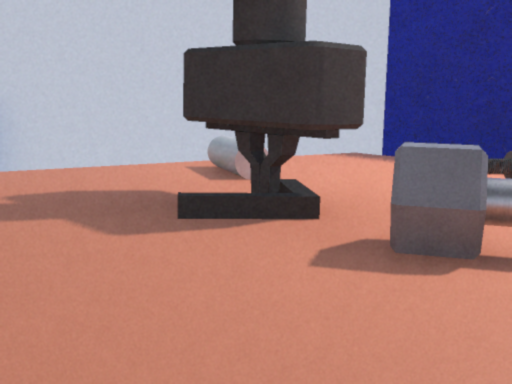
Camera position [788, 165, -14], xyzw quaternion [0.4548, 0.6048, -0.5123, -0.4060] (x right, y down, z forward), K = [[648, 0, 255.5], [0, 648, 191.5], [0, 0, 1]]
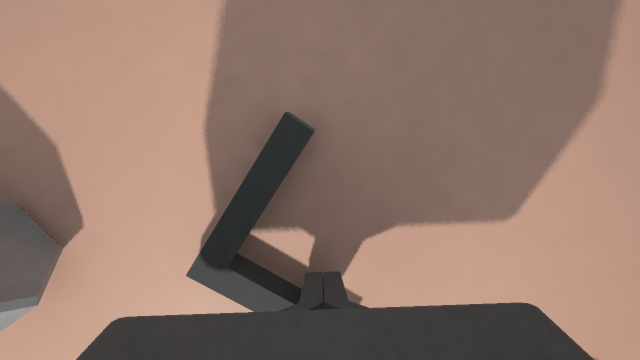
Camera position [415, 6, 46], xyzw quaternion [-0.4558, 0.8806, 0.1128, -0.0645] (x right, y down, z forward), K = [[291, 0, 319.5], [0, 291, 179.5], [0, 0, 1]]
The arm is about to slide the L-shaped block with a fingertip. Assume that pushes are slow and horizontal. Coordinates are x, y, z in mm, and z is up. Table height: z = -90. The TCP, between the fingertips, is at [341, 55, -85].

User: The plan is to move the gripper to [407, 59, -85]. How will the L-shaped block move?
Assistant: It slides, and turns counterclockwise by about 5° (seen from above).
